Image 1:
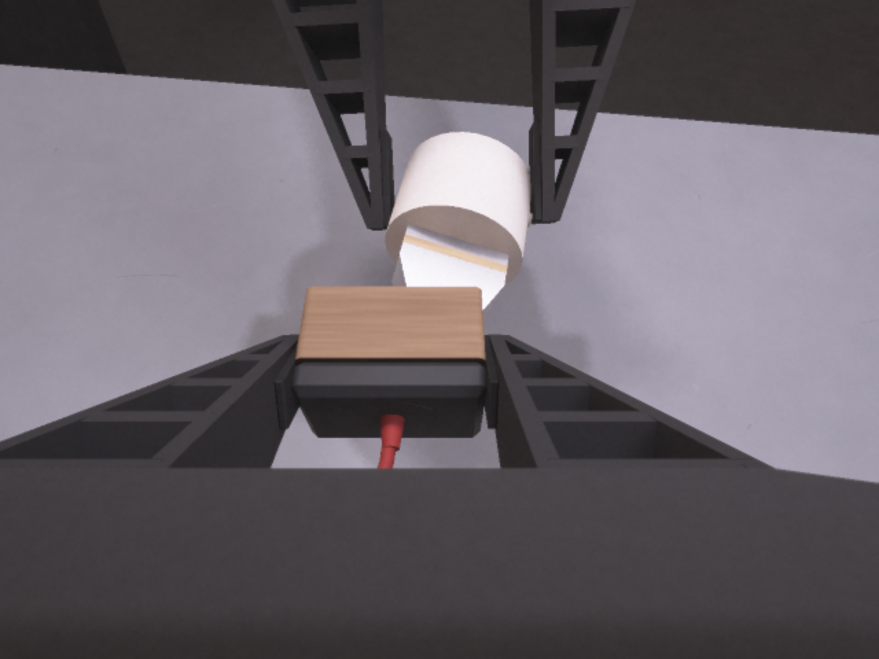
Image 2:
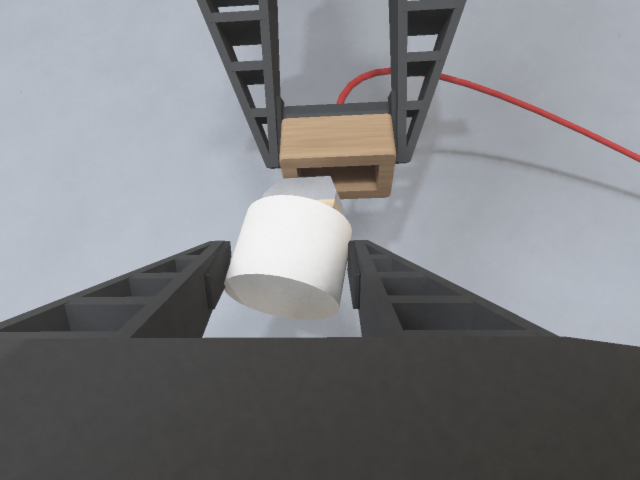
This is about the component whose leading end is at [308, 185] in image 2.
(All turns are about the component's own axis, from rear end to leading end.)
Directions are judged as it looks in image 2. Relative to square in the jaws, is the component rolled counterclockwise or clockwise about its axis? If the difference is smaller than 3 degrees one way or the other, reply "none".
Counterclockwise
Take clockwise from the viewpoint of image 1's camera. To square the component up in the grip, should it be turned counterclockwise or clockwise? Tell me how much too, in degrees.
17 degrees counterclockwise
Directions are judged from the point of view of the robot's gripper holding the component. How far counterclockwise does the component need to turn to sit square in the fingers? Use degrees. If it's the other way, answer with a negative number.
-17
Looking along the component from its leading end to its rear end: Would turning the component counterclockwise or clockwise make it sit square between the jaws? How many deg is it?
17 degrees counterclockwise
